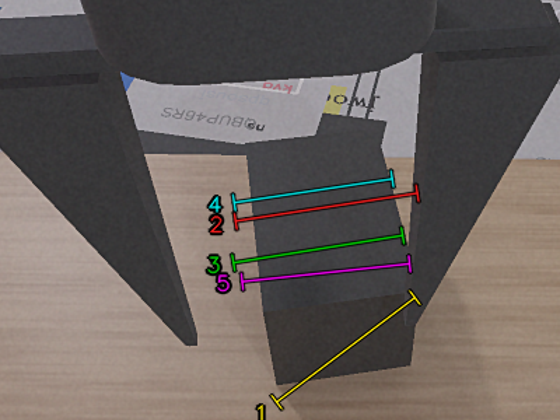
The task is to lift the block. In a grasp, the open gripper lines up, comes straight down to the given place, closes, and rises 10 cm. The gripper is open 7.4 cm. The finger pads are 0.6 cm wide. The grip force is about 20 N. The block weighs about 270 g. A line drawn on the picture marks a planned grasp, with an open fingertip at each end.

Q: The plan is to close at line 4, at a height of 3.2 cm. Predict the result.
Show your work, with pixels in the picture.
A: Open fingertips: [234, 202] and [392, 178]
Way in: clear.
The fingers overlap it by 2.4 cm from their tips.
Width at the pads: 5.8 cm
Once gripped, the pads press on it head-on.
Weight: about 270 g
Center of mass: [327, 254], 3.5 cm horizontally from the middle of where it's gripped
The pads can hold that.
Answer: It's held firmly, and lifts cleanly.
